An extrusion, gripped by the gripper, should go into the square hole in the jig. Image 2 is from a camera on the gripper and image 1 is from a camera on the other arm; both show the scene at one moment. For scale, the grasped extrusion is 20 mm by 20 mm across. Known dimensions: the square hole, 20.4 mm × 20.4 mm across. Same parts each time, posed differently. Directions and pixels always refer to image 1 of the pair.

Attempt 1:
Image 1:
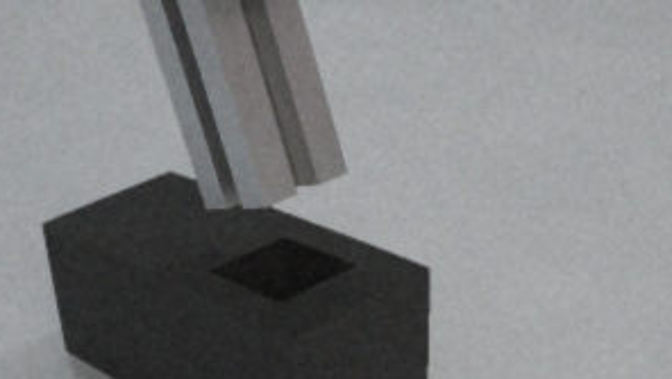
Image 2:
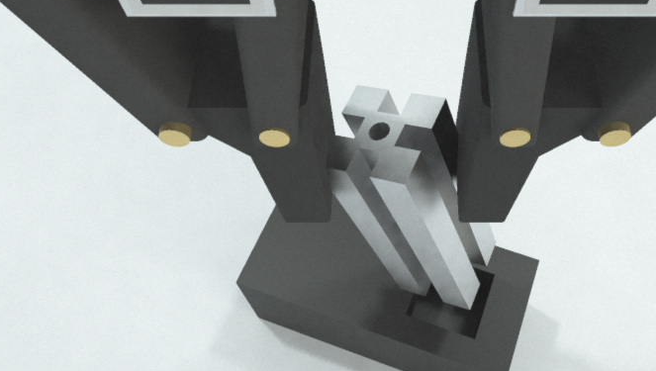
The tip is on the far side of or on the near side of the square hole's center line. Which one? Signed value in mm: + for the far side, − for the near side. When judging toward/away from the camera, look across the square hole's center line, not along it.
3
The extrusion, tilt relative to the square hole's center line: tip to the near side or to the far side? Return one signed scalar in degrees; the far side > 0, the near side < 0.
-12
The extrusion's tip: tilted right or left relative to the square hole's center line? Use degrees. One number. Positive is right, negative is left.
13
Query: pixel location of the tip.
[276, 190]
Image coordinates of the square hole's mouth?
[282, 268]
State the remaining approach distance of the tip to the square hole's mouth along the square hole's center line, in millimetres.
15 mm

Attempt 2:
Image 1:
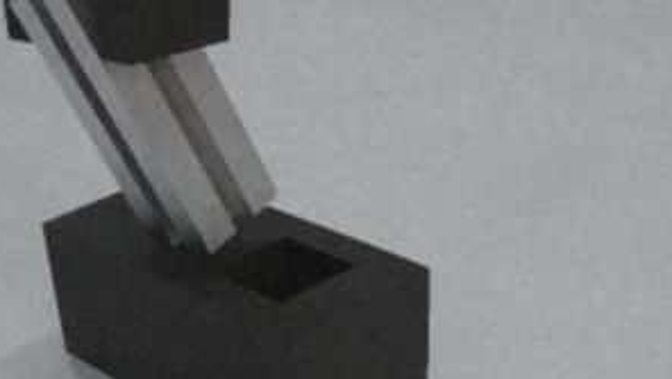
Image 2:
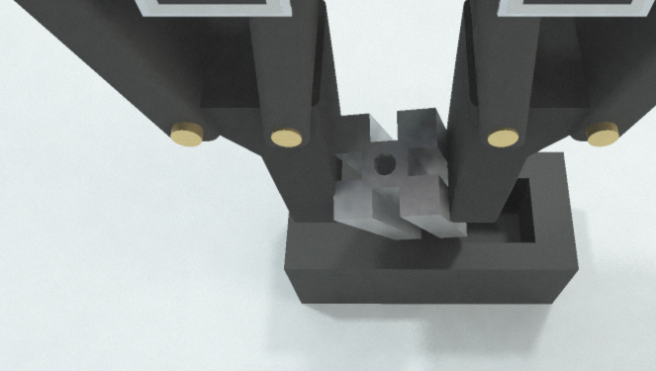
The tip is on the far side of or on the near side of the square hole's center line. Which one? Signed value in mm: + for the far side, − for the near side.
15
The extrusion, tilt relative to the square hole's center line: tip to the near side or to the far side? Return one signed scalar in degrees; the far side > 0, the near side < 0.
3
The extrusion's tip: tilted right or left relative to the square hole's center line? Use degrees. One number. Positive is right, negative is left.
21
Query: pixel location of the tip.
[215, 219]
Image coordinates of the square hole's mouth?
[282, 268]
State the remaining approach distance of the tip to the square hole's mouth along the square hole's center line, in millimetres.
5 mm
